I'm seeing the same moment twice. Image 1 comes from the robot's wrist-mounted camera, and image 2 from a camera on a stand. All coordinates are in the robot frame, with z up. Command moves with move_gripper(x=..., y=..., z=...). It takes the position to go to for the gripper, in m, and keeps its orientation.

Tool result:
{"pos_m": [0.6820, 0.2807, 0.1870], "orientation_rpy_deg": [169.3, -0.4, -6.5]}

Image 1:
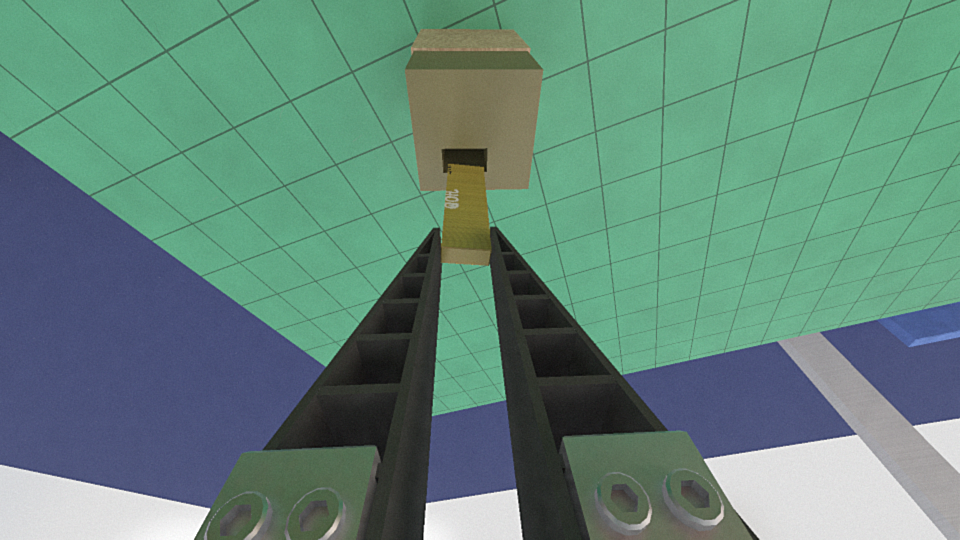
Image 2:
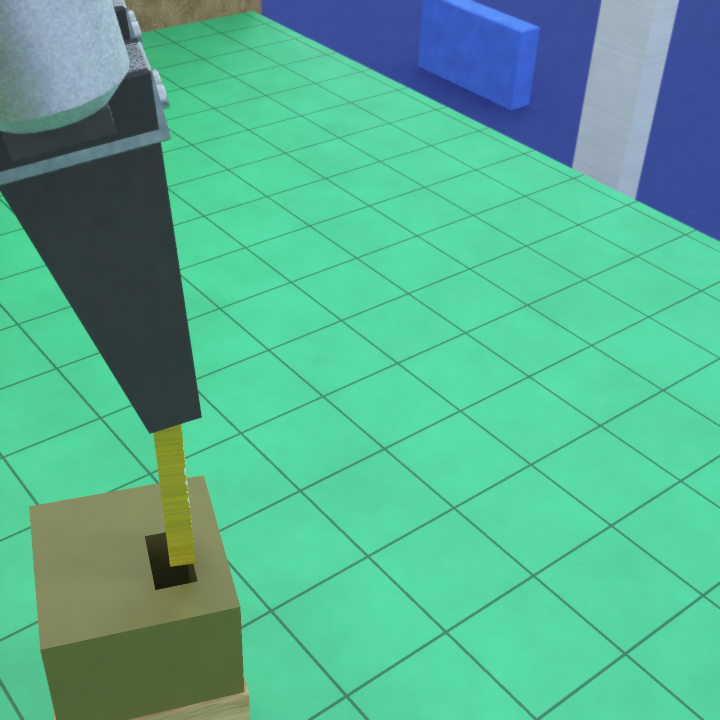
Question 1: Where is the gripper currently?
[0.6820, 0.2807, 0.1870]

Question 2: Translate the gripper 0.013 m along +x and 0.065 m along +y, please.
move_gripper(x=0.6950, y=0.3457, z=0.1870)

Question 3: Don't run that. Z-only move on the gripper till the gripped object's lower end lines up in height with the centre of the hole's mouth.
move_gripper(x=0.6820, y=0.2807, z=0.1813)
